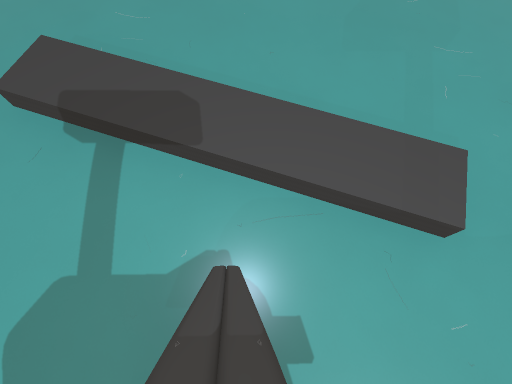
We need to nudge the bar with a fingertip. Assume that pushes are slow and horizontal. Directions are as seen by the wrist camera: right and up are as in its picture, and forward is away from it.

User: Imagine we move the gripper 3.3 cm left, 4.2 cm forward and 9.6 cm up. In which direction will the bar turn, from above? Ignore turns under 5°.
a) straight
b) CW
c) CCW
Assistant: b

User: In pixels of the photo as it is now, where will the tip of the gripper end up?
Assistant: (178, 89)

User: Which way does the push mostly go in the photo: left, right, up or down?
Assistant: up

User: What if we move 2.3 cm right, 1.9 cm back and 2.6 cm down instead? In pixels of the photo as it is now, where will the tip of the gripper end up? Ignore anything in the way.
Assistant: (282, 355)

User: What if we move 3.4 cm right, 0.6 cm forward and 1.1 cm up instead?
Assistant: (300, 245)

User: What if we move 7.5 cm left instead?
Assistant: (57, 271)
